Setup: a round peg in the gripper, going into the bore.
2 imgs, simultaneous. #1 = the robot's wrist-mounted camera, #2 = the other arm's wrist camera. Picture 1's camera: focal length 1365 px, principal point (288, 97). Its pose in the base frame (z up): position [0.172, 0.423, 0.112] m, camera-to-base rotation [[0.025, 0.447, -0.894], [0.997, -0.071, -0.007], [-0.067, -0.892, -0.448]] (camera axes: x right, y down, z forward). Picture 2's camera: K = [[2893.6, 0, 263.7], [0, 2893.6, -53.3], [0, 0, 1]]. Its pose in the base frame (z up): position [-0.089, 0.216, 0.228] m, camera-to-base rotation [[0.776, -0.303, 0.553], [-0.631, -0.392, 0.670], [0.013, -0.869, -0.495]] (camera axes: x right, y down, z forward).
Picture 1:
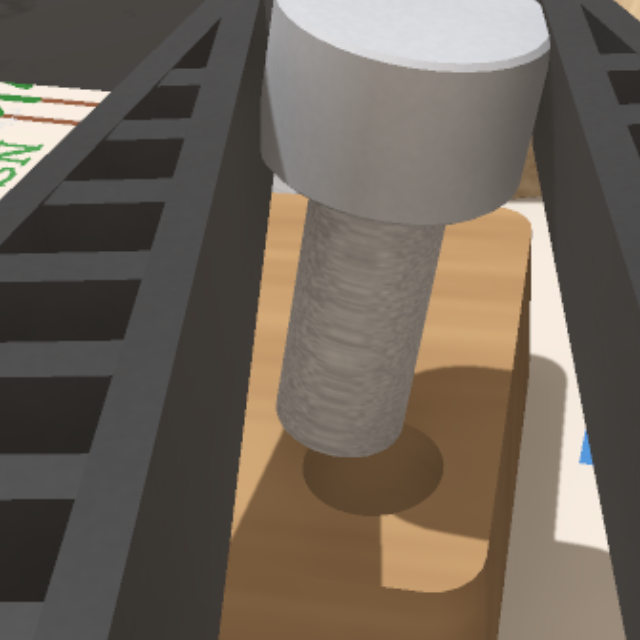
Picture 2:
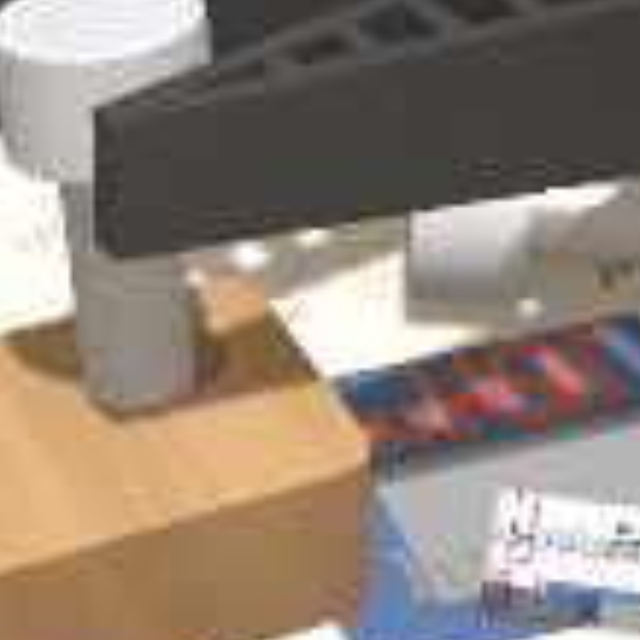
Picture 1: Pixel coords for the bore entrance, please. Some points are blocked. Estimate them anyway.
(372, 465)
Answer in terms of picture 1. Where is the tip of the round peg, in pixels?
(339, 412)
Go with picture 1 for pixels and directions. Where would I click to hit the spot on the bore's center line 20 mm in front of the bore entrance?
(364, 291)
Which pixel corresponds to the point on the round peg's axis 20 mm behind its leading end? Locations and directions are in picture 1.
(370, 245)
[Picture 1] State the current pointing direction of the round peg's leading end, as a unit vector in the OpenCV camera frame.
[-0.13, 0.88, 0.46]
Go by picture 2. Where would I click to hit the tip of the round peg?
(139, 379)
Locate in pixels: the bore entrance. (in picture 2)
(169, 355)
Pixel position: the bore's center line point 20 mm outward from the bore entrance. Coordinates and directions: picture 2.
(169, 213)
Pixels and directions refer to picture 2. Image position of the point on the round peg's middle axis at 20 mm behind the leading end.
(120, 220)
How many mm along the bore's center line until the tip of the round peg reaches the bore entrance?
1.4 mm
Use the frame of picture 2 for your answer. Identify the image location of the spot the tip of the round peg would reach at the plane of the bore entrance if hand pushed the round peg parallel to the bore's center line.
(140, 388)
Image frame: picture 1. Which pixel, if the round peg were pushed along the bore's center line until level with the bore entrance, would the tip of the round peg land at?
(340, 423)
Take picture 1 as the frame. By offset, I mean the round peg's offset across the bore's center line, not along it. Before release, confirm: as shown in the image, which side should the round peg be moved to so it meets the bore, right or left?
Right
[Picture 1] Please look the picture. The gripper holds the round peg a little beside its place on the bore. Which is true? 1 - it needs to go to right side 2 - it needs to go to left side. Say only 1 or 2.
1
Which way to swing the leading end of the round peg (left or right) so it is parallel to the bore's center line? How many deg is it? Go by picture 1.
11.1 degrees right
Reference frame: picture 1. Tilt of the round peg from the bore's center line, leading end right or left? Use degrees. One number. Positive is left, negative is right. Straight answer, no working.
+11.1
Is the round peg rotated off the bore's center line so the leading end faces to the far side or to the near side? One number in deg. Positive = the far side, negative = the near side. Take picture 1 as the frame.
+0.8
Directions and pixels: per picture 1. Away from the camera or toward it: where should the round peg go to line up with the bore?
Toward it
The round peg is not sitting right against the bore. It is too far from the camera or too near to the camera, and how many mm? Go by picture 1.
Too far from the camera, by 6.2 mm.
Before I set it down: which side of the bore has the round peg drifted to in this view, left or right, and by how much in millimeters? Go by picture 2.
Left, 3.4 millimeters
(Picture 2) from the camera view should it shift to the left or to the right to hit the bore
to the right
